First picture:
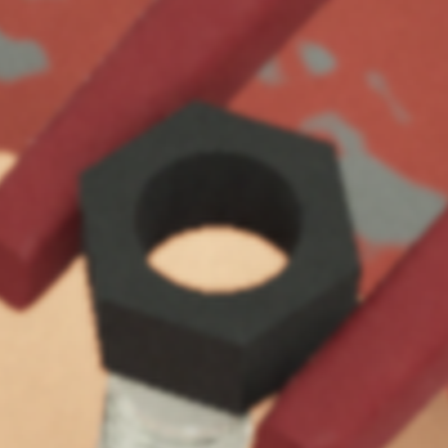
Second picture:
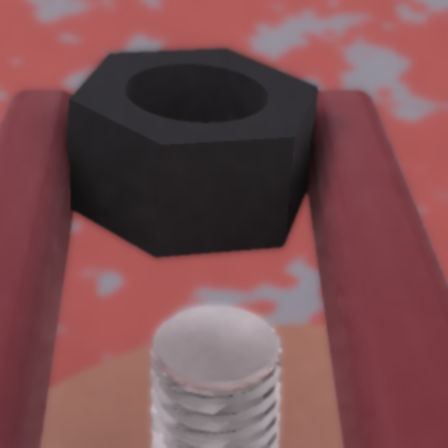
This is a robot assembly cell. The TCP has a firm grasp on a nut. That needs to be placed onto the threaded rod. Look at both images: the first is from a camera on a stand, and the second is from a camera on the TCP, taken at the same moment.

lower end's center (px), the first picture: (217, 297)
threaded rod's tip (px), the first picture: (184, 369)
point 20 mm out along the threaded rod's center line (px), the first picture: (220, 183)
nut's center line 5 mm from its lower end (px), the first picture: (217, 252)
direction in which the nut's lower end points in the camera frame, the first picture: [0.06, 0.62, 0.78]
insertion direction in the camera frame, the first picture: [-0.05, 0.65, 0.76]
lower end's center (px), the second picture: (188, 200)
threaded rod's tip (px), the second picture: (216, 341)
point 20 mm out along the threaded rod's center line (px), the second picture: (217, 104)
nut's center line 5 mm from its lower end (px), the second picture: (193, 137)
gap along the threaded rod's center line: 11.3 mm
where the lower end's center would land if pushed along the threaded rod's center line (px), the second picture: (188, 329)
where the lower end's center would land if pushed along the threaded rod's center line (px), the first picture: (197, 400)

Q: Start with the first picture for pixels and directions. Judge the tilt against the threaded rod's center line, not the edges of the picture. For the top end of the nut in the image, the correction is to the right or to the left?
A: right

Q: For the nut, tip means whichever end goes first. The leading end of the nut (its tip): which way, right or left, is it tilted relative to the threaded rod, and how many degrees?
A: Right, 6°

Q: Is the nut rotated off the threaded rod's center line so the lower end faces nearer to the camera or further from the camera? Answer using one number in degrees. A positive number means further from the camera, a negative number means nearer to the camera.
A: 3

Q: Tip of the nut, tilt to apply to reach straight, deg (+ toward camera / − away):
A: 3°

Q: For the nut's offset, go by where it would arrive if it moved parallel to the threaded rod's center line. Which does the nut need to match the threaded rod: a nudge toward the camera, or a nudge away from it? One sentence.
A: It needs a nudge away from the camera.

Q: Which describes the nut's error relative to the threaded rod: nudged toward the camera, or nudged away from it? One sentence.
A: It's nudged toward the camera.
